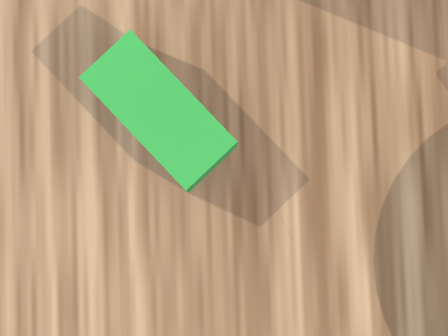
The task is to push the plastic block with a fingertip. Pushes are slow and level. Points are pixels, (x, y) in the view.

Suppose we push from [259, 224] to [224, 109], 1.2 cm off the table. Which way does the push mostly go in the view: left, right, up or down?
up

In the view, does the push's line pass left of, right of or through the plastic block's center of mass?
Right of it

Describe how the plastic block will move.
It slides, and turns counterclockwise by about 25° (seen from above).
